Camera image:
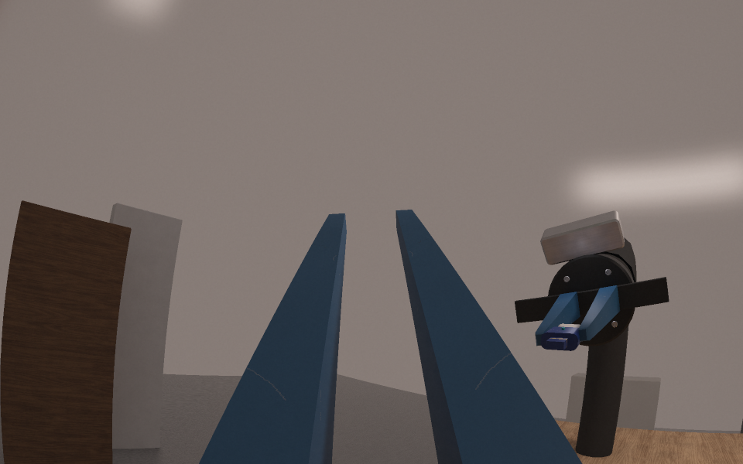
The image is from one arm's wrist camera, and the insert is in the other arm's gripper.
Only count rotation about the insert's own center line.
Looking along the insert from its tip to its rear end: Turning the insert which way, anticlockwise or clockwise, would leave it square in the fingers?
Anticlockwise
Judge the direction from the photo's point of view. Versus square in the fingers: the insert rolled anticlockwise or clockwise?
Clockwise
